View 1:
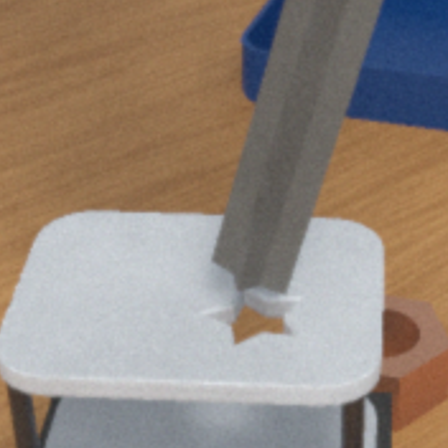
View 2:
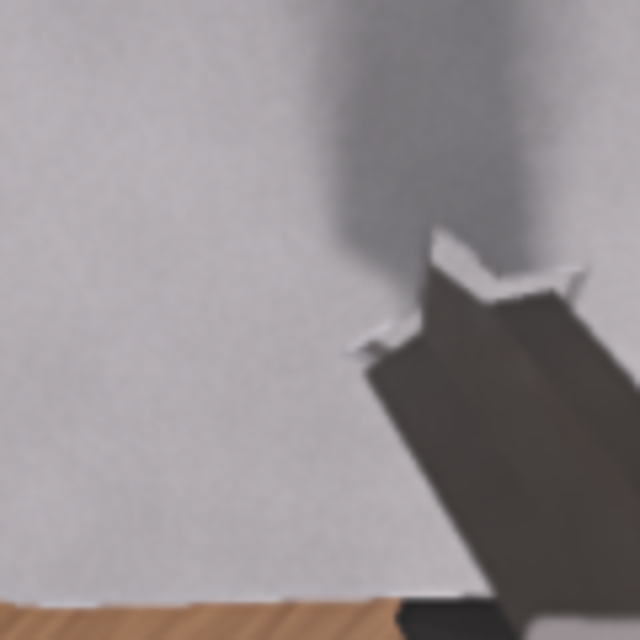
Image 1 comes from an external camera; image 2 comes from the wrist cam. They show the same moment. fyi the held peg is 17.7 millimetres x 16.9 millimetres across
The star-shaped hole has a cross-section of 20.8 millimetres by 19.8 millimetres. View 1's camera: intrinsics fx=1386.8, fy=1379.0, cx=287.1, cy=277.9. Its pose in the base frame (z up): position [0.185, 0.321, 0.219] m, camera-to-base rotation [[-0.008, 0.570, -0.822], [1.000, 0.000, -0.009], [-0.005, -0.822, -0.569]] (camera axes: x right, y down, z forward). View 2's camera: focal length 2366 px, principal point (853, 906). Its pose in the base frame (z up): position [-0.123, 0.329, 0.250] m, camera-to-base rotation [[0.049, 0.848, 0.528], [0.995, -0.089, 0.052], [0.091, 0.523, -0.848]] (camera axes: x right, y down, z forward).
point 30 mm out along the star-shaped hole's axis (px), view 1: (252, 195)
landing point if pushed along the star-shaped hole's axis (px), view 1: (254, 308)
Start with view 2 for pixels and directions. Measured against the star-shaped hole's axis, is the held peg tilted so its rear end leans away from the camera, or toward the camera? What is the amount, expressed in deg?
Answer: toward, 4°
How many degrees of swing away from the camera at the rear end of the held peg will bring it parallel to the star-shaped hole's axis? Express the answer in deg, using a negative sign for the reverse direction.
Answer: 4
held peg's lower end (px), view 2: (471, 360)
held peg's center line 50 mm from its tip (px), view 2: (632, 583)
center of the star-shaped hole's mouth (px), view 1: (255, 314)
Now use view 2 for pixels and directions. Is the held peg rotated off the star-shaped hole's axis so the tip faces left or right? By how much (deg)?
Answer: left, 15°
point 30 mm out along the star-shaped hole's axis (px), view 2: (466, 472)
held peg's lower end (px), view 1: (253, 271)
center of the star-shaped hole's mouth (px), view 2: (482, 348)
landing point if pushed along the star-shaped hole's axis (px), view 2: (476, 324)
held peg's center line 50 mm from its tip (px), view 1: (316, 66)
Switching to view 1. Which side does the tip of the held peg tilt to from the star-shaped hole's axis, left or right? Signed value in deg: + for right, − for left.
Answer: -15
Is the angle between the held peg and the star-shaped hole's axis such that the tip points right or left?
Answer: left
